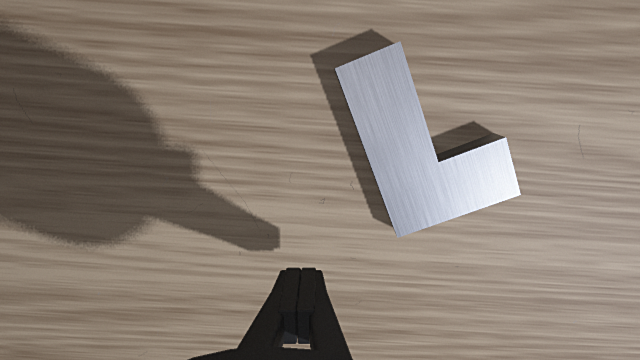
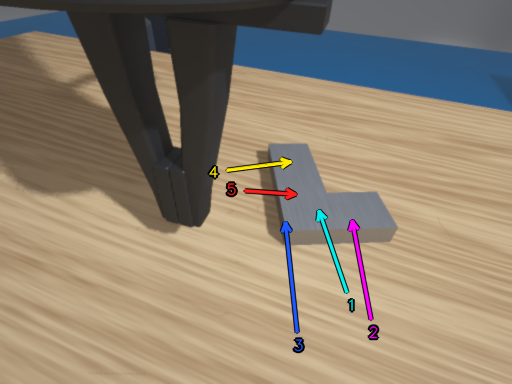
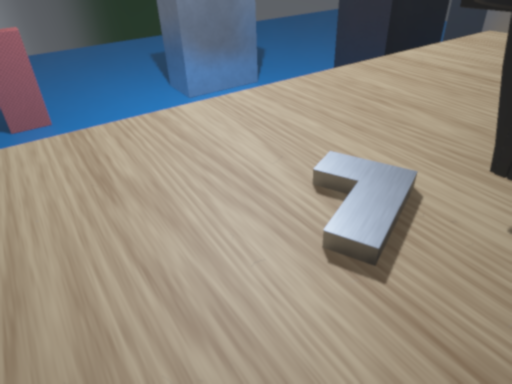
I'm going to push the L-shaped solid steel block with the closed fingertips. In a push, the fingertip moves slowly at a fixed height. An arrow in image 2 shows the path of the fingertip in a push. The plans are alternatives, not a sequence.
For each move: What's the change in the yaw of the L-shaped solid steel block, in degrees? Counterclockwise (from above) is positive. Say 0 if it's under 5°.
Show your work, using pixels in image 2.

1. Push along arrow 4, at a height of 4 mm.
Center of mass: (312, 193)
Path: (227, 170) to (290, 162)
Looking along the push, its line passes 37 mm left of the center of mass.
Pushing on the left turns it clockwise.
Answer: -26

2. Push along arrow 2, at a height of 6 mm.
Center of mass: (312, 193)
Path: (370, 318) to (352, 221)
Looking along the push, its line passes 21 mm right of the center of mass.
Pushing on the right turns it counterclockwise.
Answer: 11
